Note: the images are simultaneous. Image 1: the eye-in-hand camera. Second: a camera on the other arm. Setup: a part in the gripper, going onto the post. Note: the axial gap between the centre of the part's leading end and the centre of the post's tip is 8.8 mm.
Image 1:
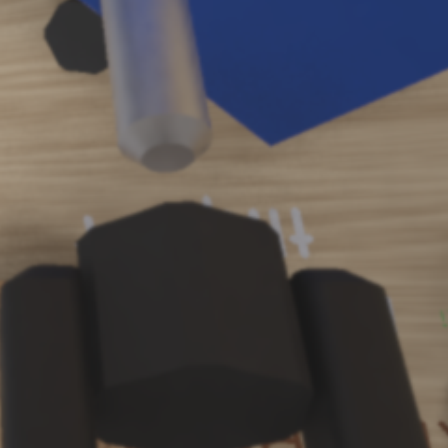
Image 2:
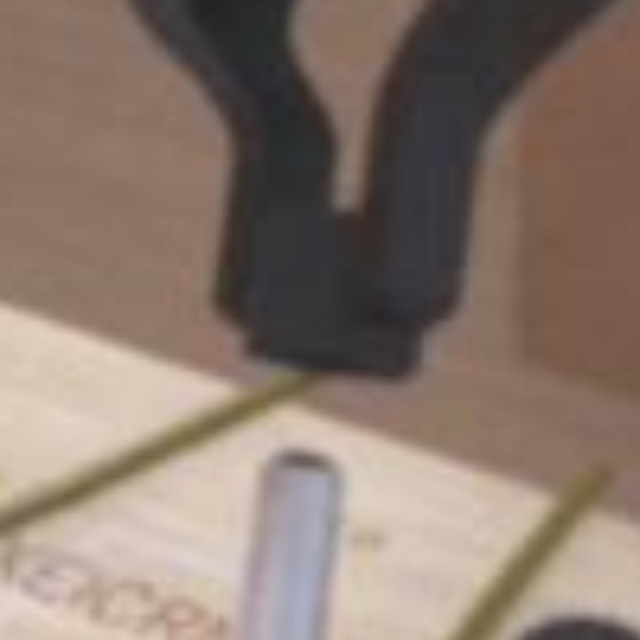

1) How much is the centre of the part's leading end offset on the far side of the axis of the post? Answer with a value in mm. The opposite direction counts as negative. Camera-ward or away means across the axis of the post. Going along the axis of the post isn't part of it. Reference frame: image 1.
1.1
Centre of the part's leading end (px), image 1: (174,254)
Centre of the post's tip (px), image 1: (167,158)
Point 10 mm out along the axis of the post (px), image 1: (183,260)
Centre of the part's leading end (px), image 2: (329,365)
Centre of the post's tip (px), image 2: (304,453)
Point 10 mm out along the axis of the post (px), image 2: (318,351)
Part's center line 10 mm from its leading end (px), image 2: (343,264)
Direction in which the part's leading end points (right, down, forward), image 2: [-0.13, 0.99, -0.07]
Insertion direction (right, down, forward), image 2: [-0.13, 0.99, -0.07]
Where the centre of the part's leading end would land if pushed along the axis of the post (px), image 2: (317,455)
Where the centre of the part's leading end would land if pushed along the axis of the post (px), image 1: (161,165)
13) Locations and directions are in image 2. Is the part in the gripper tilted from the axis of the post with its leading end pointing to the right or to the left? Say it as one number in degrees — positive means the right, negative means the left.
0
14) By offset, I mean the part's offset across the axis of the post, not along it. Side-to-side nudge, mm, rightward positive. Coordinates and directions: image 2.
-1.2 mm
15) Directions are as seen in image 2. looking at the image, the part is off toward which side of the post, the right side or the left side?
the right side
